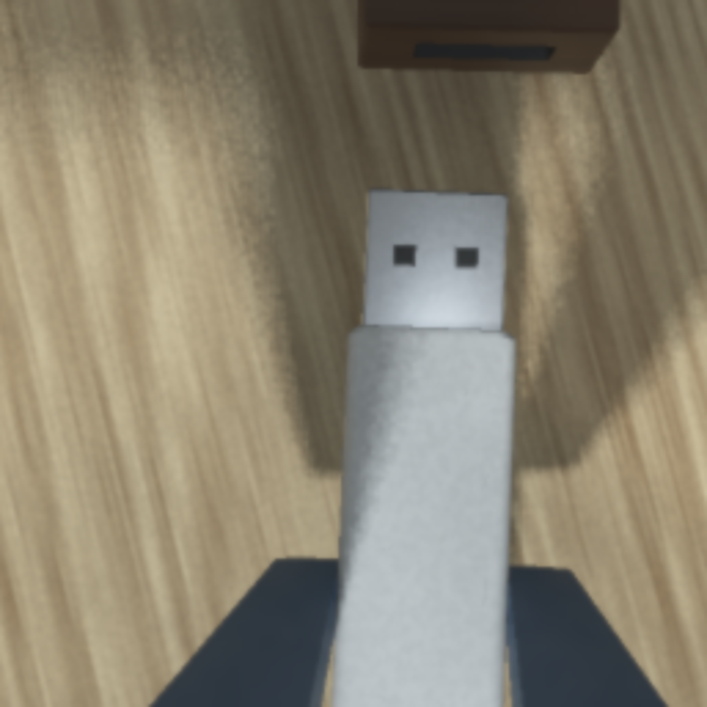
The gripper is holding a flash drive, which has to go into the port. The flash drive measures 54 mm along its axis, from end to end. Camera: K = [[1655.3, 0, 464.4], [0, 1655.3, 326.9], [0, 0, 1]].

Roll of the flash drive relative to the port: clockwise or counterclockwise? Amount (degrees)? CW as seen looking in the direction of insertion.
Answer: counterclockwise, 5°

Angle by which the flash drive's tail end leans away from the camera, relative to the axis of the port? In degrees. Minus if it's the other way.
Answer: -1

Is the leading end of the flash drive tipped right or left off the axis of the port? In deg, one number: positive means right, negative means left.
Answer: 2

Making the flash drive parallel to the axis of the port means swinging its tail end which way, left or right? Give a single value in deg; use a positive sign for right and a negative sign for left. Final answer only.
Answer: 2

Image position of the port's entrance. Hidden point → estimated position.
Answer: [483, 52]

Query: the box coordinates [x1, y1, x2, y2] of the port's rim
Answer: [412, 42, 557, 60]

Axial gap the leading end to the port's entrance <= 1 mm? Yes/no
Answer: no

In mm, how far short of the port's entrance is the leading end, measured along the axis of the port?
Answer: 13 mm

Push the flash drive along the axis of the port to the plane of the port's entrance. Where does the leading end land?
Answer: [437, 52]
